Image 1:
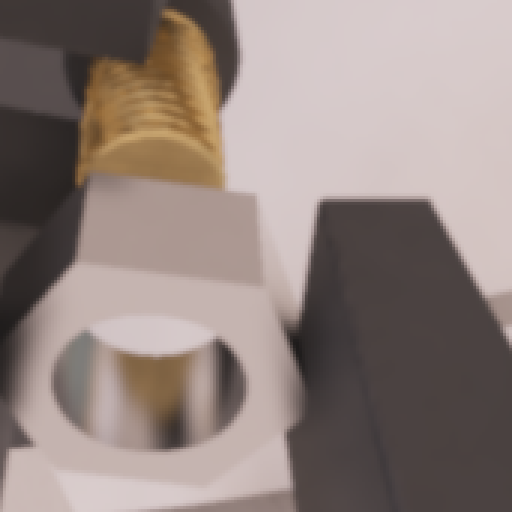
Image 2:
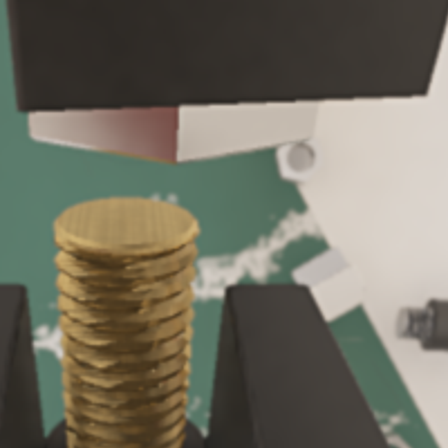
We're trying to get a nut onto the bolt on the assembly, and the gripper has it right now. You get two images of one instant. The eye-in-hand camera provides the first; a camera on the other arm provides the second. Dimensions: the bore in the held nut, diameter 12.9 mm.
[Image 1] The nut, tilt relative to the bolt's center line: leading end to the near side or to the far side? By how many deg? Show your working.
If it were straight, the nut would be seen about 39° from end-on
It's seen about 39° from end-on
Its rear end leans 39 - 39 = 0°
=> 0 degrees
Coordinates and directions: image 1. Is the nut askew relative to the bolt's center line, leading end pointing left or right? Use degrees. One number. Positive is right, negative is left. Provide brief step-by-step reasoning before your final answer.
Leading end at [153, 291]
10 mm back along its center line: [148, 387]
If it were straight, that would be at [154, 387]
The difference has a component of 5.8 px left
At about 15.2 px/mm, that's 5.8 / 15.2 = 0.4 mm
Its rear end leans asin(0.4 / 10) = 2° that way, so its leading end points right
=> 2
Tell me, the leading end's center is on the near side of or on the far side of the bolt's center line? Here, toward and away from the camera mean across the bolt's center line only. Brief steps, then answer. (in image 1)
Image 1: leading end at [153, 291], bolt at [152, 200]
Image 2: leading end at [167, 119], bolt at [125, 219]
Let g be the gap along the axis, d the offset away from image 1's camera, and s the offset to the right in image 1
s ≈ 0.1 mm
In image 1 it looks 6.7 mm out along the axis: 0.55 g + 0.84 d = 6.7
In image 2 it looks 7.1 mm out along the axis: 0.95 g + 0.05 d + 0.32 s = 7.1
Solving: g = 7.3 mm, d = 3.2 mm
=> Far side
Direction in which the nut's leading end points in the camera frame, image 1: [0.05, -0.71, 0.71]
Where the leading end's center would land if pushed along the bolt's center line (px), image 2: [164, 217]
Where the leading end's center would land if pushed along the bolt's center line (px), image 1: [153, 233]
